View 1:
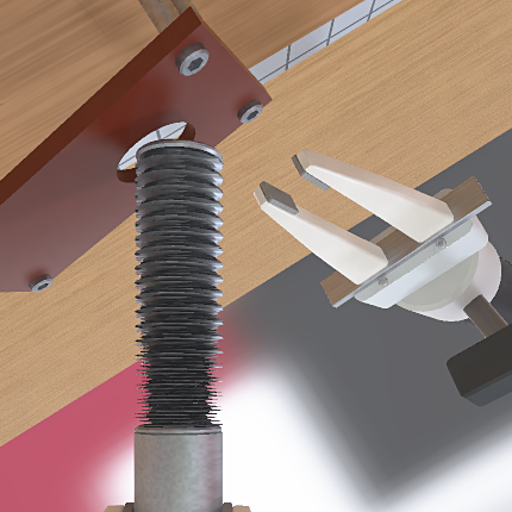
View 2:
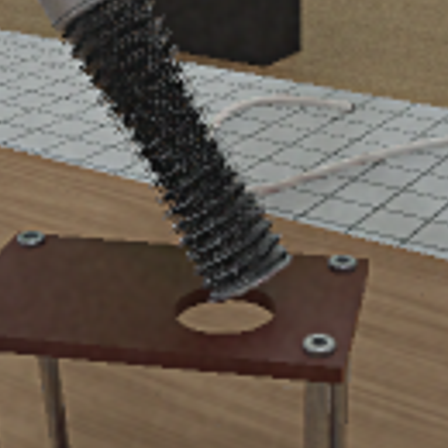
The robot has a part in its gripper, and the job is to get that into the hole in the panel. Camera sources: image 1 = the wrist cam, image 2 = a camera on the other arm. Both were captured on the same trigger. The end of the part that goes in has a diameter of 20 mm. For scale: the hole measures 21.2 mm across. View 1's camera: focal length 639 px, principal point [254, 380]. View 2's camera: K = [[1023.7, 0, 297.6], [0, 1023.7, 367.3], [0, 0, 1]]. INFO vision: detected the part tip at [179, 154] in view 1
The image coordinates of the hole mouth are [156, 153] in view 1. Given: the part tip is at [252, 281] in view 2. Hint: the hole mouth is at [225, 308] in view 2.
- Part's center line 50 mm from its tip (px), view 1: [178, 378]
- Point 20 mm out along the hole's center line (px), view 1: [202, 226]
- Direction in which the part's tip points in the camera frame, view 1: [0.00, -1.00, 0.02]
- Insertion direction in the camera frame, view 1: [-0.54, -0.84, 0.04]
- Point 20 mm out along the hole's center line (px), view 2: [222, 218]
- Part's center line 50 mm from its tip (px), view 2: [128, 59]
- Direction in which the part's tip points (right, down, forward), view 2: [0.47, 0.85, 0.24]
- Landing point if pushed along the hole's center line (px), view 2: [253, 302]
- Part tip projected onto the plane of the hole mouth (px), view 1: [167, 136]
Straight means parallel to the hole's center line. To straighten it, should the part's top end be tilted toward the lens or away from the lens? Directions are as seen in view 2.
Toward the lens, 18 degrees.
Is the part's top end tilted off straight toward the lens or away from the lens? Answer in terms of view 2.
Away from the lens, 18 degrees.
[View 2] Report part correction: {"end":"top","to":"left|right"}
{"end":"top","to":"right"}
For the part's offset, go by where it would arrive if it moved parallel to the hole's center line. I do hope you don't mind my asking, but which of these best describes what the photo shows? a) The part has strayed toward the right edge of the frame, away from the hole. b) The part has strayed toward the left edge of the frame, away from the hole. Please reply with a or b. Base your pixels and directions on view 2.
a
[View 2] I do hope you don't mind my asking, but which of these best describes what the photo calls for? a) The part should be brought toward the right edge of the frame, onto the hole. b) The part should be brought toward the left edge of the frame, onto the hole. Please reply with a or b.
b
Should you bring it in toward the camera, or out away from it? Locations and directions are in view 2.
In toward the camera
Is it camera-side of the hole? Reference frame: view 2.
No.
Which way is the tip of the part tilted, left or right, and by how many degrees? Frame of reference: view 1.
Right, 32 degrees
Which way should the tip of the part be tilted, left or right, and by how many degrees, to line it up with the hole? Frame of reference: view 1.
Left, 32 degrees
